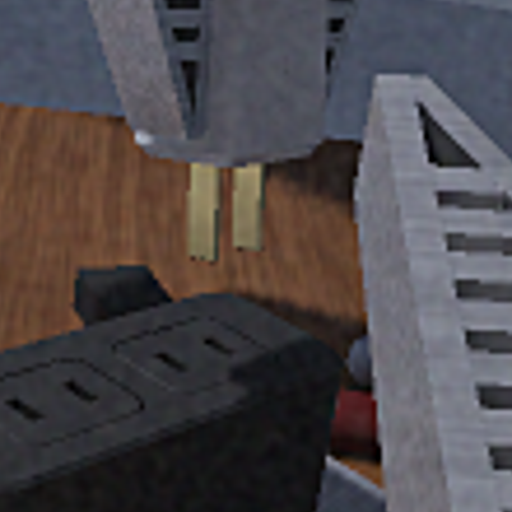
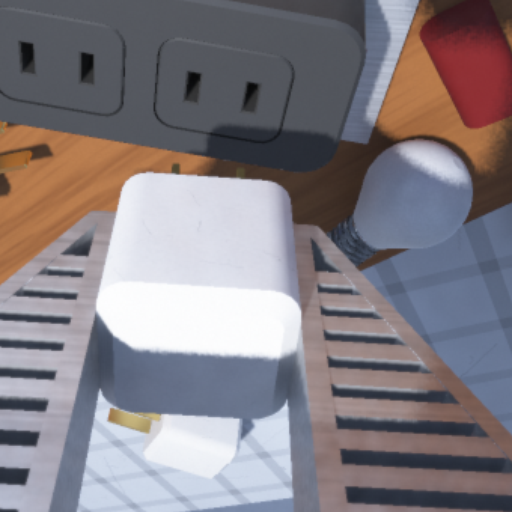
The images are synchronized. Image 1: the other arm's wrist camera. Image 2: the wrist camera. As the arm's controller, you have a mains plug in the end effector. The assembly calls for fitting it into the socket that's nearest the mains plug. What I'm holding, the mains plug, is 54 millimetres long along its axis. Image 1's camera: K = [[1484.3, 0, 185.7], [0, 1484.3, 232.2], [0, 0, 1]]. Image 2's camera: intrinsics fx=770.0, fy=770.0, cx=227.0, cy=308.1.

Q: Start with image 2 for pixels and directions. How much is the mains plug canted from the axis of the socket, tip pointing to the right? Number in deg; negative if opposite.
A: -3

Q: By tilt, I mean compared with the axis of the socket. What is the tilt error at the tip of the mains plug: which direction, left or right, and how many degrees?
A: Left, 3°
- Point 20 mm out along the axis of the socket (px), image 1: (209,260)
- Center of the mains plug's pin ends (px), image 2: (207,178)
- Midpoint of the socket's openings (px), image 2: (221,93)
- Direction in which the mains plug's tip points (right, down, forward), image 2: [0.01, -0.64, 0.77]

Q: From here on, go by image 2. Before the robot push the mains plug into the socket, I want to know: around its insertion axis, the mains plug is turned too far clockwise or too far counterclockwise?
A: Too far counterclockwise

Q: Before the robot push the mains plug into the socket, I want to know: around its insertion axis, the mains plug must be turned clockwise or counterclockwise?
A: Clockwise
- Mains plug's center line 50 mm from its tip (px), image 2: (196,349)
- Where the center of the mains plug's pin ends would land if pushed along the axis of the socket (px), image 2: (219,108)
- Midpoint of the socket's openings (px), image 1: (196,353)
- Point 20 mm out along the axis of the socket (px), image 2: (211,154)
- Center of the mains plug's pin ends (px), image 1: (225,254)

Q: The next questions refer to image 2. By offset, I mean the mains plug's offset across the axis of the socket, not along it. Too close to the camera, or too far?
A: Too far.

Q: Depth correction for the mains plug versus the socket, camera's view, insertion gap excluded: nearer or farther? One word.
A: nearer
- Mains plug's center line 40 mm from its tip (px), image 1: (231,40)
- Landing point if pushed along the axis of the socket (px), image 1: (210,362)

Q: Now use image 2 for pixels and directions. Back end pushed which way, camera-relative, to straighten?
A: Away from the camera.

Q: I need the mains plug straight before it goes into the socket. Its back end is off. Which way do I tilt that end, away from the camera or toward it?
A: Away from the camera.
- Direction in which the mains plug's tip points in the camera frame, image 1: [-0.02, 0.98, 0.21]

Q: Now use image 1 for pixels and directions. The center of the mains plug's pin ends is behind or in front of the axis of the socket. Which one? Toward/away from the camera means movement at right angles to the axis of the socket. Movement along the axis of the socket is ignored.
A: In front

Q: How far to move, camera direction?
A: 2.7 mm away from the camera.
